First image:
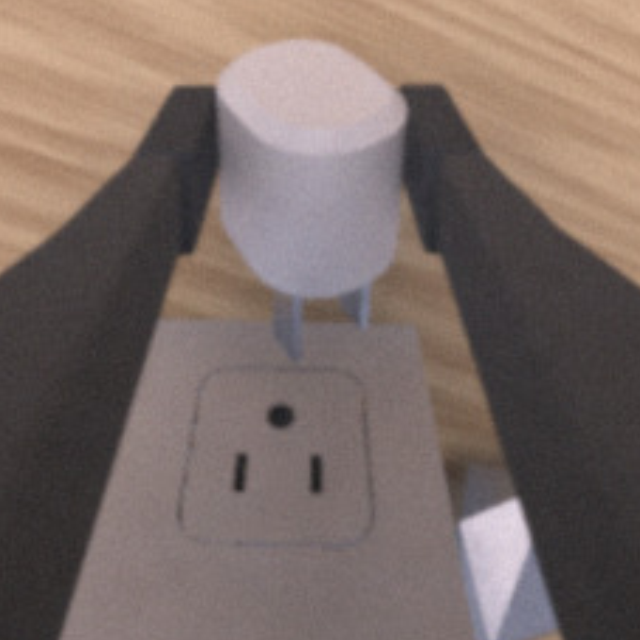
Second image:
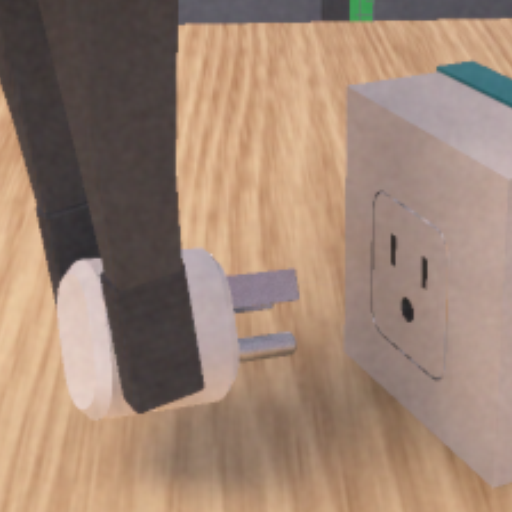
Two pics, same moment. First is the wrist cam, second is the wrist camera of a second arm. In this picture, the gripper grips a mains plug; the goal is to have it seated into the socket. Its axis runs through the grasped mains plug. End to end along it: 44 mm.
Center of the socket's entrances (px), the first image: (279, 445)
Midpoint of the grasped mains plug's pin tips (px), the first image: (305, 310)
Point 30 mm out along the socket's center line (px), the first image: (283, 300)
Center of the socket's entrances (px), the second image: (408, 284)
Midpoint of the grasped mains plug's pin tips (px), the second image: (287, 314)
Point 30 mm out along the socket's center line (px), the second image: (276, 313)
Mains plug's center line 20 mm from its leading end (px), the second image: (196, 325)
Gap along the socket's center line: 26 mm
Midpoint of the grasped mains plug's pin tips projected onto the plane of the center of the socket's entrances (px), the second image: (399, 289)
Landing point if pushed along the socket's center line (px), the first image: (300, 431)
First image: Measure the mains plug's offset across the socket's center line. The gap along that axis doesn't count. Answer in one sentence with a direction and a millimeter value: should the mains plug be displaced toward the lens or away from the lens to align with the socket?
It should be displaced 3 mm toward the lens.
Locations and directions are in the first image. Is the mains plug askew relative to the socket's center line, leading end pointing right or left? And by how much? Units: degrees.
1° right
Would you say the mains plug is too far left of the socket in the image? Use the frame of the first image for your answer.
No
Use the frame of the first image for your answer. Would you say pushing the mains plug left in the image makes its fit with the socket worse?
No
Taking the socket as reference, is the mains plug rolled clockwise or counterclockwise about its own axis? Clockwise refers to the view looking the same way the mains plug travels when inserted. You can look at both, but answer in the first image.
Counterclockwise
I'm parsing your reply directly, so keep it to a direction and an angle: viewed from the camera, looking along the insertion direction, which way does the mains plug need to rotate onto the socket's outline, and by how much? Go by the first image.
clockwise 31°
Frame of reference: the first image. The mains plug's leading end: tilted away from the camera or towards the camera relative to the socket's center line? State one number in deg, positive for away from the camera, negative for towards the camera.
6
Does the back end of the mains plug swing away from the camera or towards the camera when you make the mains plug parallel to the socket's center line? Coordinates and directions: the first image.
Away
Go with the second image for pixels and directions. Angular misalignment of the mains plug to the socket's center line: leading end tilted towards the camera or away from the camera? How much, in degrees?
3° away
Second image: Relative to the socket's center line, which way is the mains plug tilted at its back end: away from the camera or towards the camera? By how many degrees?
3° towards
